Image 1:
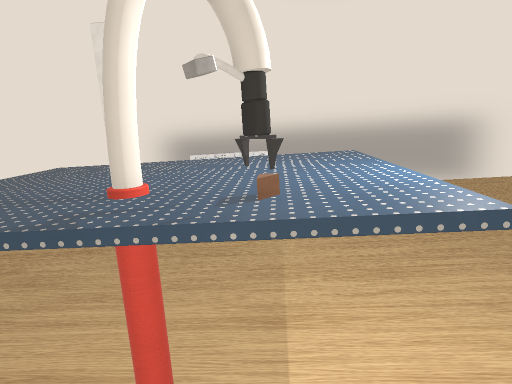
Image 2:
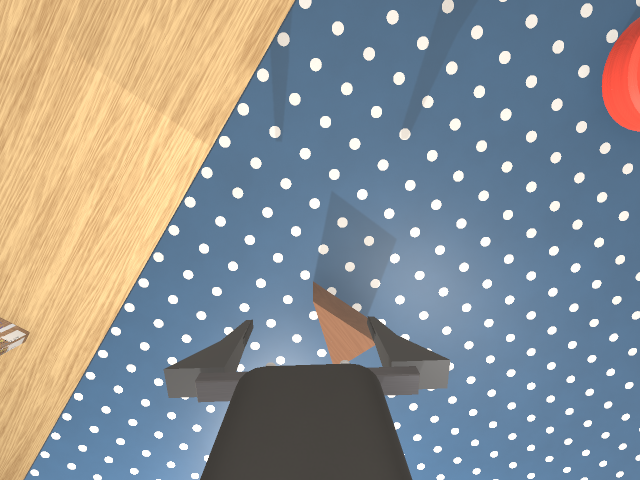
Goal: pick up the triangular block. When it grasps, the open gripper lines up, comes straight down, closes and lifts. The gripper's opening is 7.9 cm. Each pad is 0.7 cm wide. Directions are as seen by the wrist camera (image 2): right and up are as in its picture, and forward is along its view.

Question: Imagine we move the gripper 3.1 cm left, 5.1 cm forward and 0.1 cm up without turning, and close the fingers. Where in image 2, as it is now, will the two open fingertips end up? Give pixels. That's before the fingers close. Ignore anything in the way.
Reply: (233, 303) and (321, 301)

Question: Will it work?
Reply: No

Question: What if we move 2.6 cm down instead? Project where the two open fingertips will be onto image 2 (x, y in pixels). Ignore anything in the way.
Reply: (253, 360) and (367, 356)

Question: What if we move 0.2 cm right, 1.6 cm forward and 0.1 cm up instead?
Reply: (261, 314) and (365, 311)

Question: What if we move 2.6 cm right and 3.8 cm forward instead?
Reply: (296, 308) and (390, 305)

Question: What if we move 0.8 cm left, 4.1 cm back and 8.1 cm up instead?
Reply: (216, 196) and (366, 193)
